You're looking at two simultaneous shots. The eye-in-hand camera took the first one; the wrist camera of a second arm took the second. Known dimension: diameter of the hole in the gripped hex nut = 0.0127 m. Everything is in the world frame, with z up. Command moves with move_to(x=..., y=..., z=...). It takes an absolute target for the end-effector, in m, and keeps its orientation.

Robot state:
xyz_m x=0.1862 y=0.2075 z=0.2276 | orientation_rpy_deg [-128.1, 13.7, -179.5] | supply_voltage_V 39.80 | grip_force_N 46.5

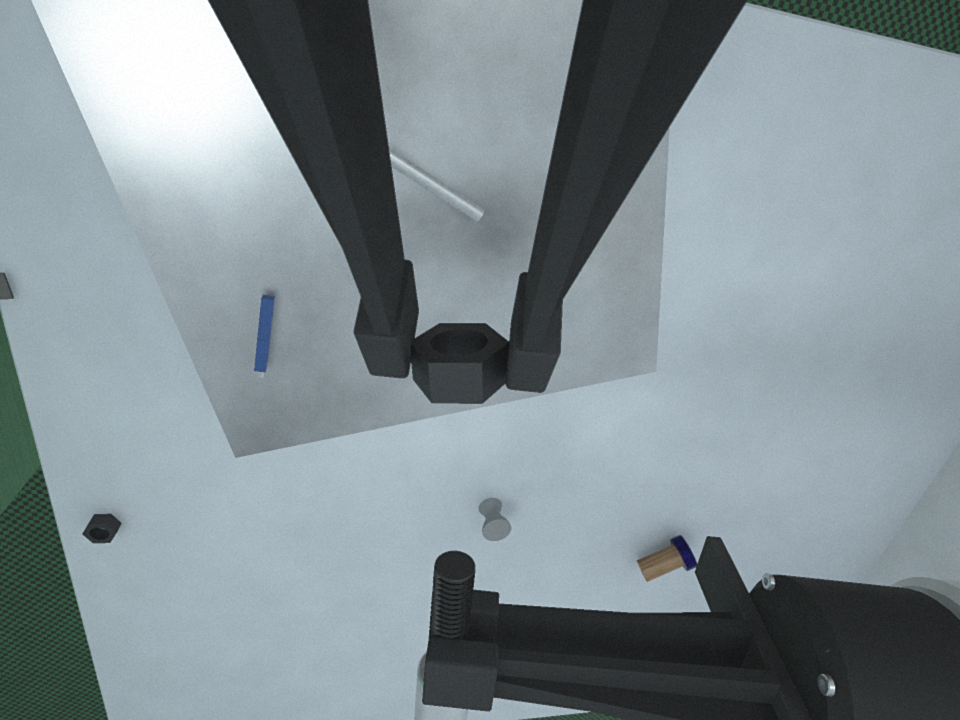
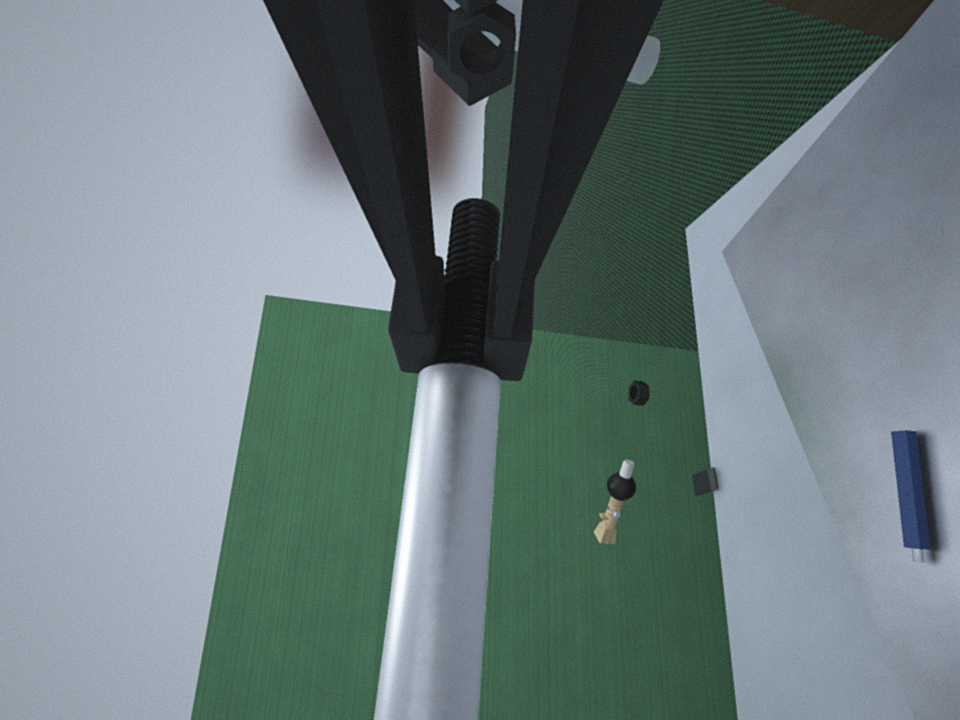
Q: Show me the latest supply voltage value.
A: 39.80 V
